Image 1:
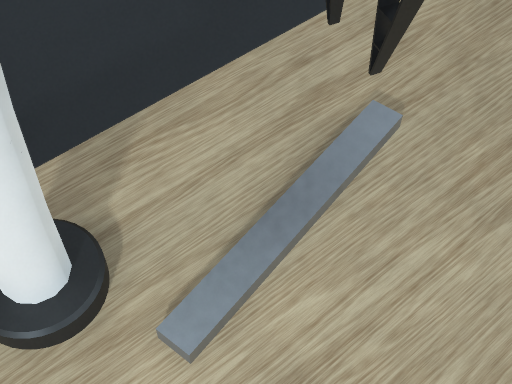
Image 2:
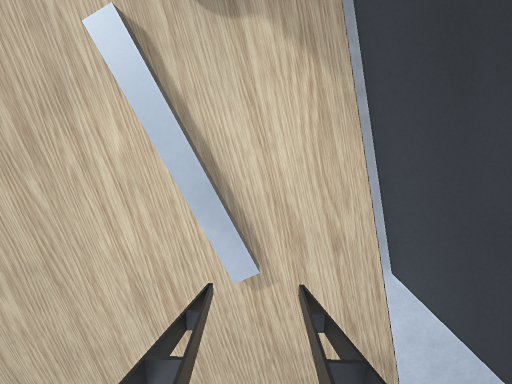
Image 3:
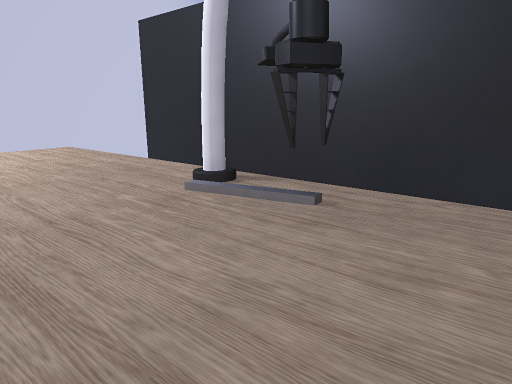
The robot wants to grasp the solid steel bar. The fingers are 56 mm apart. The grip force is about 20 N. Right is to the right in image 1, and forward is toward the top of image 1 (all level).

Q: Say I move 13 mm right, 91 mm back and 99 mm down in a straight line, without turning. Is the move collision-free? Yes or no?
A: No
